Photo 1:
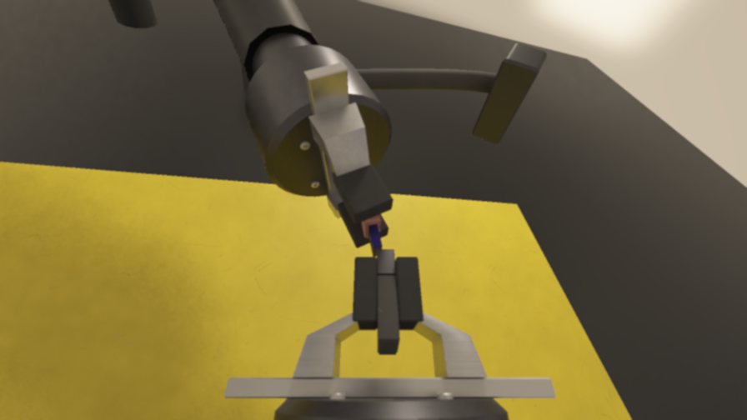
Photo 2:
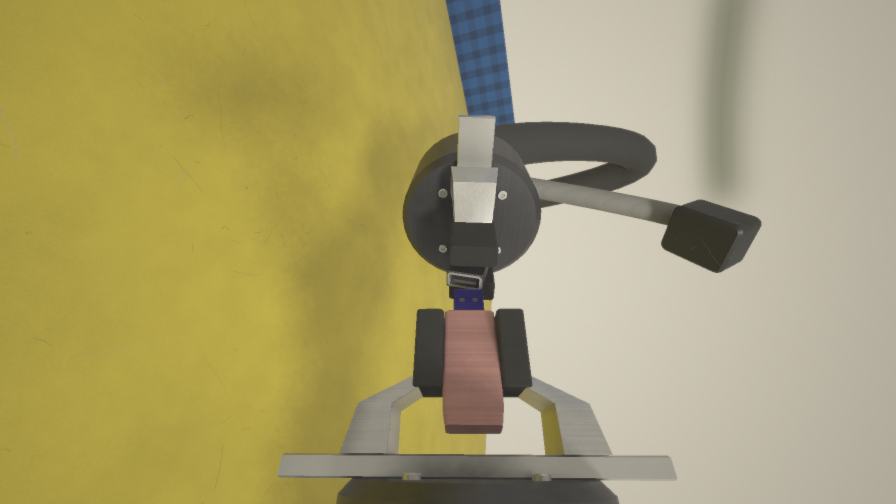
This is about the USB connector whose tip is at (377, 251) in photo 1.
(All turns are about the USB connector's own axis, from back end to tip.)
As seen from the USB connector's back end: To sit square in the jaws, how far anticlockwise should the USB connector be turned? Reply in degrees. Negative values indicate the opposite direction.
0
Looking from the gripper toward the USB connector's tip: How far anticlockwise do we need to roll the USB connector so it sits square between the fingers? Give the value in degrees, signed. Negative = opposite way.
0
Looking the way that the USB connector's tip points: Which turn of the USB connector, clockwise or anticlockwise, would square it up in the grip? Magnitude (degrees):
0°
